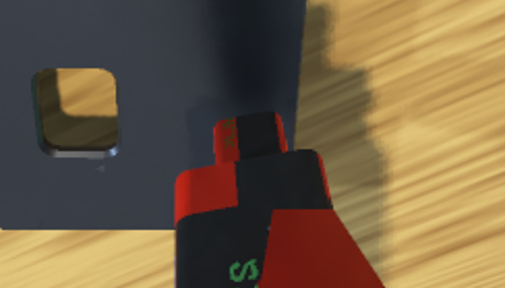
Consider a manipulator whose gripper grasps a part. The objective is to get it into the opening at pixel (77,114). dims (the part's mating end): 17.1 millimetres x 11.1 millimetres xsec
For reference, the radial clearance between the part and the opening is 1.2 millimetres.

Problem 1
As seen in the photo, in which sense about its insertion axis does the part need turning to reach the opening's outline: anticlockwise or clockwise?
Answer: clockwise

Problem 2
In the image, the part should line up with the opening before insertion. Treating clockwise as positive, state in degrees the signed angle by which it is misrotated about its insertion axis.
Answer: -13°

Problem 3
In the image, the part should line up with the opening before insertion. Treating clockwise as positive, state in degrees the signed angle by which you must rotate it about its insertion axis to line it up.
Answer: +13°

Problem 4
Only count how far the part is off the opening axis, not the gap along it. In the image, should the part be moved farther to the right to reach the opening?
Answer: No

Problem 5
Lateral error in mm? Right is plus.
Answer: 30.3 mm

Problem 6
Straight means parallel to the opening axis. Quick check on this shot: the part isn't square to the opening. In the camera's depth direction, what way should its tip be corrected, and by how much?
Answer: Toward the camera, 3°
